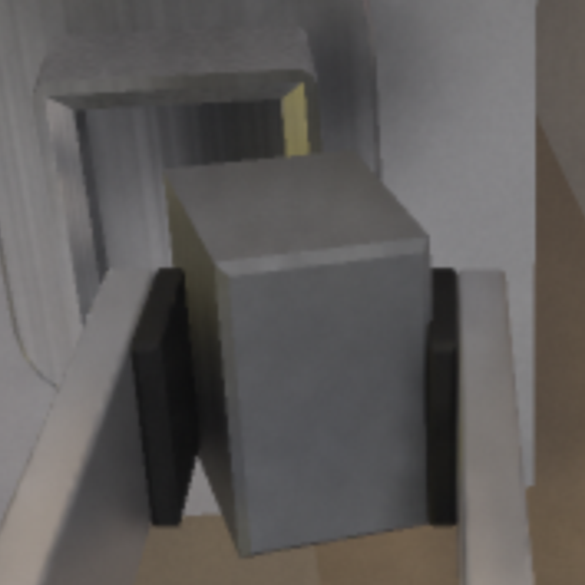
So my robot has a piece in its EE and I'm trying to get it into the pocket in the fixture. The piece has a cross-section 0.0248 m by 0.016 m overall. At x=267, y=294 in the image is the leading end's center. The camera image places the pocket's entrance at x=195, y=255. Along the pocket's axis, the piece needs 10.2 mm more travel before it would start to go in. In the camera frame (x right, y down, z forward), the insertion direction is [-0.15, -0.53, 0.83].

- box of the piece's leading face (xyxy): [172, 157, 351, 424]
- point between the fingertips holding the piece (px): x=311, y=355
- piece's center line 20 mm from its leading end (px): x=325, y=392
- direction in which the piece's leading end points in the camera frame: [-0.34, -0.49, 0.80]
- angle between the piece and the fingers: 18 degrees
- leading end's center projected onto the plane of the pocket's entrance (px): x=263, y=249
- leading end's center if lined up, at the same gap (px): x=194, y=301
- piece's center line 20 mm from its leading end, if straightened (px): x=275, y=402

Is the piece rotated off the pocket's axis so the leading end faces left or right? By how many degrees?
left, 11 degrees

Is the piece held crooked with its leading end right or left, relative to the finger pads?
left

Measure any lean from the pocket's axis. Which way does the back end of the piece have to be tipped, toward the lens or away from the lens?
Away from the lens

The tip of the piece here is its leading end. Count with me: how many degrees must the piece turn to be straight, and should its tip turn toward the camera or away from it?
2 degrees, toward the camera.
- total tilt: 11 degrees
